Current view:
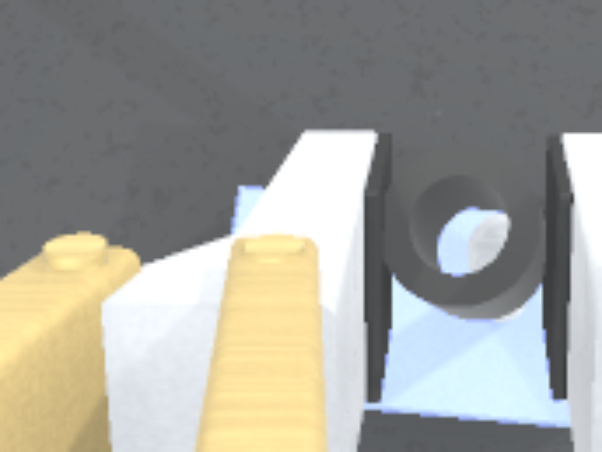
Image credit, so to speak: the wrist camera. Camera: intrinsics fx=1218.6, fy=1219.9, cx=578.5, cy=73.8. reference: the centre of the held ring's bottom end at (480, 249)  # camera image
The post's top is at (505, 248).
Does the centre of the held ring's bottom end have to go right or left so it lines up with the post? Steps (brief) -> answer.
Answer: Lower end at (480, 249), post at (505, 248)
Gap along the axis ≈ 2.8 mm
Pushed straight on, it lands at (480, 252)
Its miss has a component of 24.4 px left
Scale that way ≈ 8.33 px/mm
Offset = 24.4 / 8.33 = 2.9 mm
=> Right
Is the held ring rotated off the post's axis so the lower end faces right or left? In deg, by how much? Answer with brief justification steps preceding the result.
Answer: Lower end at (480, 249)
20 mm back along its center line: (459, 225)
If it were straight, that would be at (478, 226)
The difference has a component of 18.8 px left
At about 9.83 px/mm, that's 18.8 / 9.83 = 1.9 mm
Its tail end leans asin(1.9 / 20) = 5° that way, so its lower end points right
=> 5 deg right
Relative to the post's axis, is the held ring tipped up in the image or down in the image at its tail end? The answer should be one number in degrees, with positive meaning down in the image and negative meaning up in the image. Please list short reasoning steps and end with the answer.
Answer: Lower end at (480, 249)
20 mm back along its center line: (459, 225)
If it were straight, that would be at (478, 226)
The difference has a component of 1.0 px up in the image
At about 9.79 px/mm, that's 1.0 / 9.79 = 0.1 mm
Its tail end leans asin(0.1 / 20) = 0° that way
=> 0
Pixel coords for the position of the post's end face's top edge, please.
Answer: (505, 222)
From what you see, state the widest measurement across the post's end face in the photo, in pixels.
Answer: 53
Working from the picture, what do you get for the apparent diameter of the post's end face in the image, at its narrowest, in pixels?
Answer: 52
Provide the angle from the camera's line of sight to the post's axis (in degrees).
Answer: 7
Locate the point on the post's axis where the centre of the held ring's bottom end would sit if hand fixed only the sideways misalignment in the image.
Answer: (505, 246)
